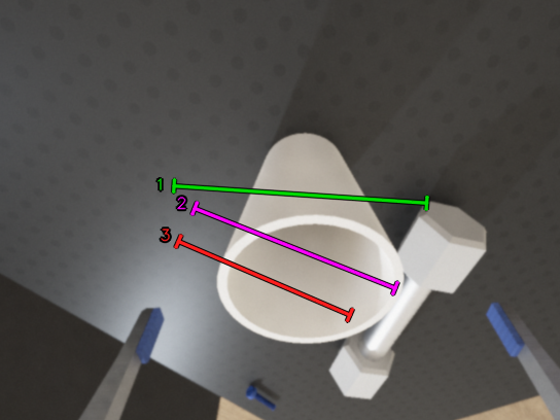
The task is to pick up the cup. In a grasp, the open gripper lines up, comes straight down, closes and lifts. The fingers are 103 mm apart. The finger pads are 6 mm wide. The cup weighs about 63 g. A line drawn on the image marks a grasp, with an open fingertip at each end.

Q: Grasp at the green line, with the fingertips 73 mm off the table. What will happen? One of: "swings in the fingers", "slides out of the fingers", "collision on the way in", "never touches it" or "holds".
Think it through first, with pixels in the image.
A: Open fingertips: (174, 185) and (426, 203)
Way in: clear.
The fingers overlap it by 23 mm from their tips.
They meet a corner or a slope.
That's too steep for friction to hold.
Answer: slides out of the fingers
